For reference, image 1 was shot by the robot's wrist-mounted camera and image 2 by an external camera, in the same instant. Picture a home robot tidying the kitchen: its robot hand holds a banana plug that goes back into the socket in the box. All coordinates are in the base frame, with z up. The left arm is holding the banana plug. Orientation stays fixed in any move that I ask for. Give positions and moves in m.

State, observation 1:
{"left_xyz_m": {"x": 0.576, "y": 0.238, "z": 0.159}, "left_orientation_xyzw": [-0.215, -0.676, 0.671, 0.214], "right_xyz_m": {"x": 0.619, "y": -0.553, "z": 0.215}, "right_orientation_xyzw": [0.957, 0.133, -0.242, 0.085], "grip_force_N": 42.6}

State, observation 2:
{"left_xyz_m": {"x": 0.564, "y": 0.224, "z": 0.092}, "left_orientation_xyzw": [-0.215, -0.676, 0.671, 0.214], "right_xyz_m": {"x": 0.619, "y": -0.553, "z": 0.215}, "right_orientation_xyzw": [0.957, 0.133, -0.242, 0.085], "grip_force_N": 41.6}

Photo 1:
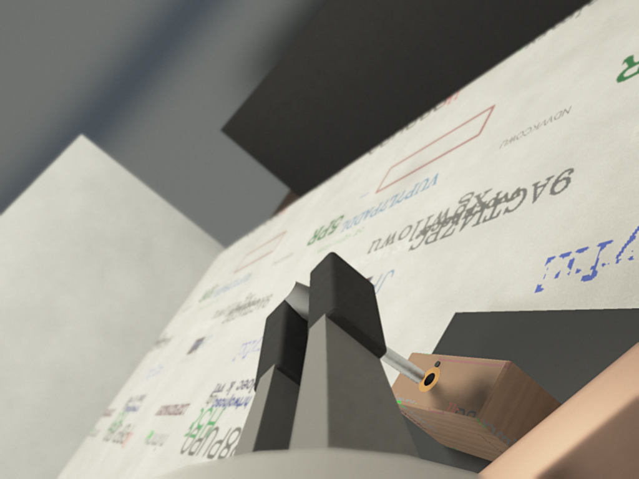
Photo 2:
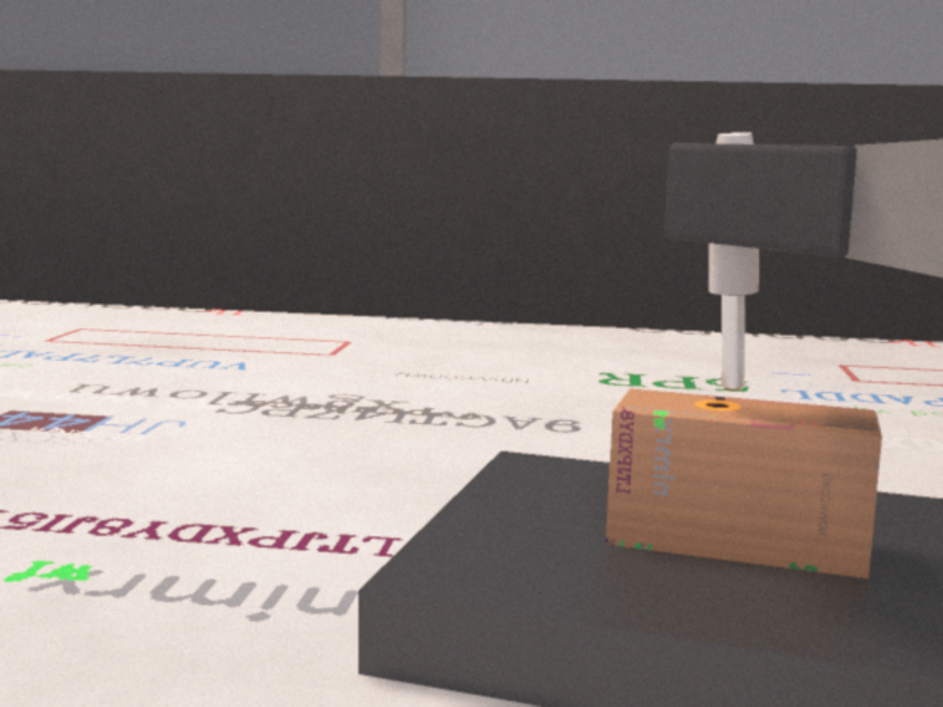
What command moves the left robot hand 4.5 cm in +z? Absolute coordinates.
{"x": 0.564, "y": 0.224, "z": 0.137}
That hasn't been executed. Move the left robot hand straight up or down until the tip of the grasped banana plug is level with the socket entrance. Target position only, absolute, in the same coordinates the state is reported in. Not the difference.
{"x": 0.564, "y": 0.224, "z": 0.088}
